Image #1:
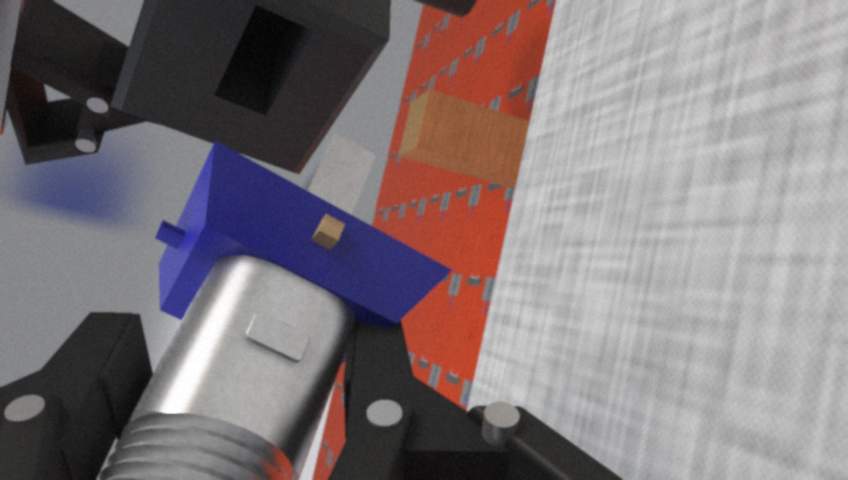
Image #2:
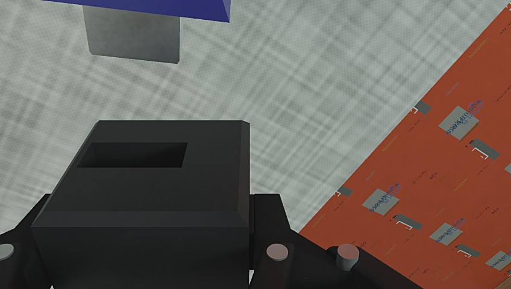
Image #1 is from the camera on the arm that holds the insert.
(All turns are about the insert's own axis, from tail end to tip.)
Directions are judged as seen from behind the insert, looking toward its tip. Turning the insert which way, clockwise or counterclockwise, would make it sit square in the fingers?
Counterclockwise

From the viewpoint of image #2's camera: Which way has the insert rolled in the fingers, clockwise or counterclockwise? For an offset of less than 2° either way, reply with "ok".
Clockwise

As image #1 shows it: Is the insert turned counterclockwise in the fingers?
No
